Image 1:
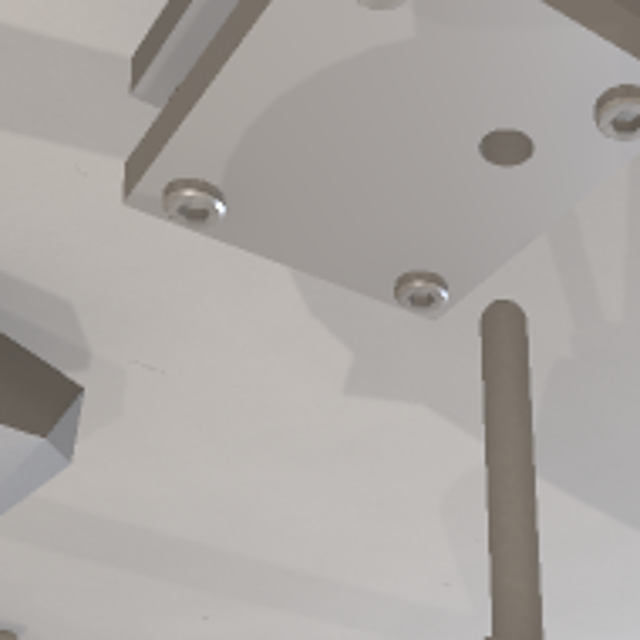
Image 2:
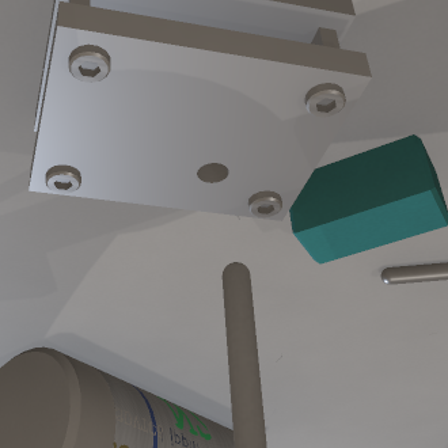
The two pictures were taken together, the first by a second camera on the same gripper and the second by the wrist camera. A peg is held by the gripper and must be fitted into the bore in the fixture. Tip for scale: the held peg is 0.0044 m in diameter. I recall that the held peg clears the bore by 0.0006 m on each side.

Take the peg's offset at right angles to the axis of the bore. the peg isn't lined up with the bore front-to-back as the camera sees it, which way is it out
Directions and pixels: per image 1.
forward, toward the camera

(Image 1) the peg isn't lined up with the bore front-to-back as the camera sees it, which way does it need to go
back, away from the camera

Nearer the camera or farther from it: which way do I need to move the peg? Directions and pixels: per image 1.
Farther from it.

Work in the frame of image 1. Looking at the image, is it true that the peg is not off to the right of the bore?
Yes

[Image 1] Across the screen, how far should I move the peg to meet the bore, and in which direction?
1.0 mm to the right
